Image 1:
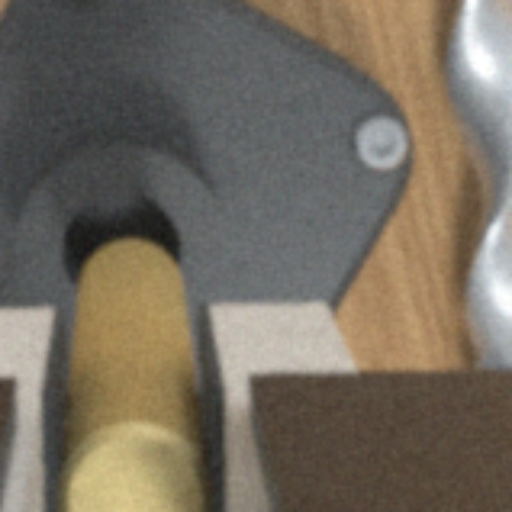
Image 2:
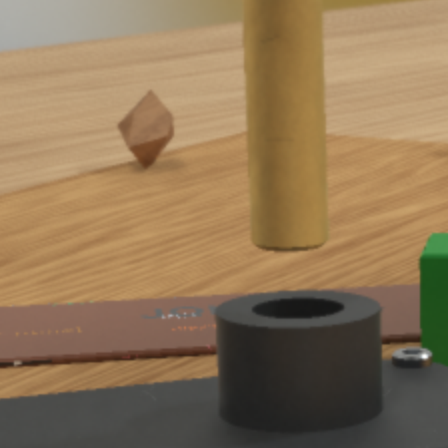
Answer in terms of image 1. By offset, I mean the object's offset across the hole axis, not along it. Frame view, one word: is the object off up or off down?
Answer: down
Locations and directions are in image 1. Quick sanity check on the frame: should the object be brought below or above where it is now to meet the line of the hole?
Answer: Above
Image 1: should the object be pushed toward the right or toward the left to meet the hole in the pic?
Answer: toward the left
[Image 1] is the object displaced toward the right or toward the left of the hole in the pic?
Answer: toward the right
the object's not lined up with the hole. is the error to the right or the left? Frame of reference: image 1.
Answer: to the right
